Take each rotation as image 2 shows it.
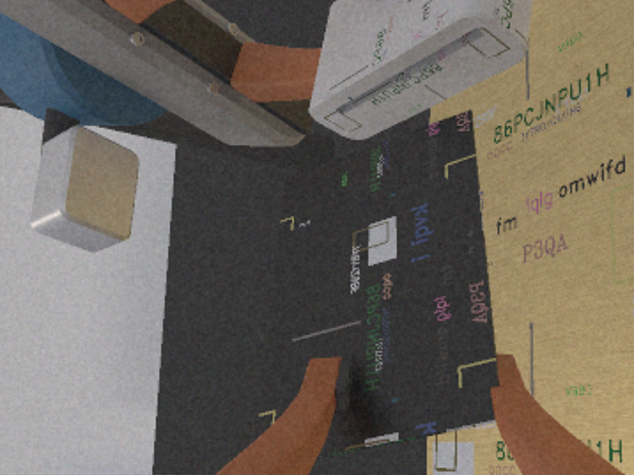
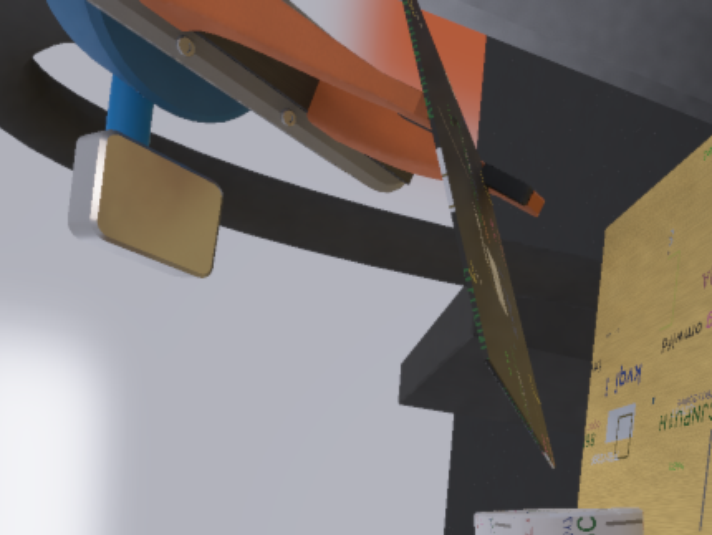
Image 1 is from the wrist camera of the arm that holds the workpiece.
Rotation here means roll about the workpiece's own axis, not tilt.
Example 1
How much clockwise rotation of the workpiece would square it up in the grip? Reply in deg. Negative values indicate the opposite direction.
-23
